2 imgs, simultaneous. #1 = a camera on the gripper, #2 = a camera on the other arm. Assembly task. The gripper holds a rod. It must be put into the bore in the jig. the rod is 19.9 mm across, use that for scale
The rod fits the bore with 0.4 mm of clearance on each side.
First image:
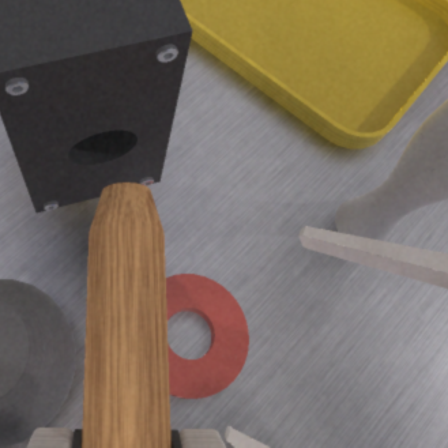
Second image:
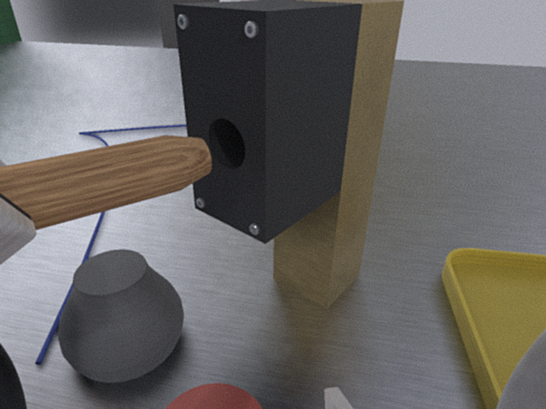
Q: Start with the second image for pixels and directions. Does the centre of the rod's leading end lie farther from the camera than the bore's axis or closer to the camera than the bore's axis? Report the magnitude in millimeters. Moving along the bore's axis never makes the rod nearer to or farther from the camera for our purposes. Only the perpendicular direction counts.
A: 2.8 mm closer
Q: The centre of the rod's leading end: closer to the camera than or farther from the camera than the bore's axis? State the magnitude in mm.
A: 2.8 mm closer
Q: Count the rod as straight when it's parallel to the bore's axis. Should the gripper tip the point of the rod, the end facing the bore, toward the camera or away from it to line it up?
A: Away from it
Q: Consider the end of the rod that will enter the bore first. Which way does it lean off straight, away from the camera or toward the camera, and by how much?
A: Toward the camera, 14°
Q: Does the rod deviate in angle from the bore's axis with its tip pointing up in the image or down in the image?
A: Down
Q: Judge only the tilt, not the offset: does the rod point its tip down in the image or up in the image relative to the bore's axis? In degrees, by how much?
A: 8 degrees down
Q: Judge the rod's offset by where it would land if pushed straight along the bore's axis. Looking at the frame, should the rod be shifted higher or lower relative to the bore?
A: Higher
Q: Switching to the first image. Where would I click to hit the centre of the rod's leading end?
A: (126, 191)
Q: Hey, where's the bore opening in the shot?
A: (103, 148)
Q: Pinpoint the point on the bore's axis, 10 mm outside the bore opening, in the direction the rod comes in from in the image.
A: (112, 180)
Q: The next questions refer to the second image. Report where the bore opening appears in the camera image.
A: (226, 144)
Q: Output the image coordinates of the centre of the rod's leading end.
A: (203, 156)
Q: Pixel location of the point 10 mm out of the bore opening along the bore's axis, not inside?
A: (207, 151)
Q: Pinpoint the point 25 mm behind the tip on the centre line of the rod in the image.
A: (134, 172)
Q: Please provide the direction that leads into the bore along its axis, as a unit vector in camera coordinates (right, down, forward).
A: [0.64, -0.39, 0.67]
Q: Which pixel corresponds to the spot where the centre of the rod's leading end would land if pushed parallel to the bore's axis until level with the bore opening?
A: (231, 144)
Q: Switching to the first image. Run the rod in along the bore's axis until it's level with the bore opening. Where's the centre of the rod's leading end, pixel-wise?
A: (112, 145)
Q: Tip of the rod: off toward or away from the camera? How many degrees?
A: Away, 2°
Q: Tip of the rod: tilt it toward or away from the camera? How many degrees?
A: Toward, 2°
